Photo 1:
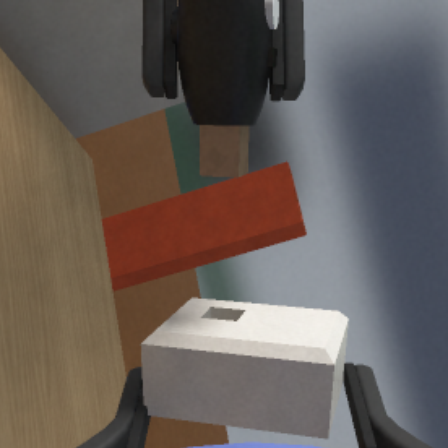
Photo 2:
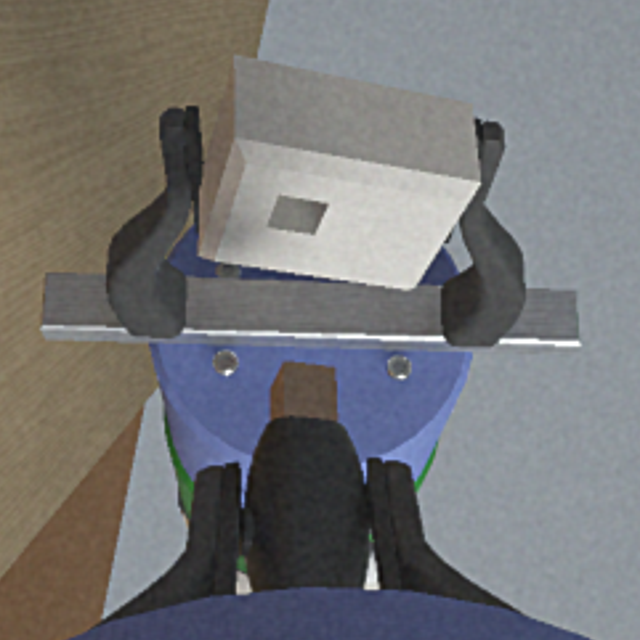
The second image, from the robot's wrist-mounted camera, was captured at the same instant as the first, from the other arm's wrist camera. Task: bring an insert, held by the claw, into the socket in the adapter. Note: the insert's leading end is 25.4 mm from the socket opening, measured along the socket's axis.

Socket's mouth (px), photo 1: (223, 313)
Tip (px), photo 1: (224, 174)
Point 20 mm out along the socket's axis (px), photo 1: (224, 206)
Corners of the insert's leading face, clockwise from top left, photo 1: (199, 176), (211, 171), (248, 173), (238, 177)
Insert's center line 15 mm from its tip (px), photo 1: (224, 79)
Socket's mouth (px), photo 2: (297, 215)
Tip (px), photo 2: (302, 376)
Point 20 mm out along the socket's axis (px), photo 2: (301, 339)
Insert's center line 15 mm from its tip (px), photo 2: (305, 482)
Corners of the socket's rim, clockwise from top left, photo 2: (278, 194), (329, 203), (314, 235), (265, 227)
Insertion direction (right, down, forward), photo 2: [-0.04, -0.92, 0.39]
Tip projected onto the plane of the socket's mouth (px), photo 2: (297, 215)
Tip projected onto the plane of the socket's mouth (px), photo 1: (223, 313)

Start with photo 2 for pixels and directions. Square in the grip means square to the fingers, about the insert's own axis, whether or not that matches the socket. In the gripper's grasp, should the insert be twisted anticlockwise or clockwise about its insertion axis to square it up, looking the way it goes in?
Anticlockwise

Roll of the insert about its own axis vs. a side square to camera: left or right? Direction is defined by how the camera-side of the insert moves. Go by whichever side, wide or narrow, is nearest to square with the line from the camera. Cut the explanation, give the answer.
Right

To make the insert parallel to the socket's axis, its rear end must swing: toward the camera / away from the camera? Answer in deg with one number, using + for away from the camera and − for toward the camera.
0.1

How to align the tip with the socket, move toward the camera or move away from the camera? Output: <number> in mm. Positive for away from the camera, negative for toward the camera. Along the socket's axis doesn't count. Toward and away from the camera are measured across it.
-0.1
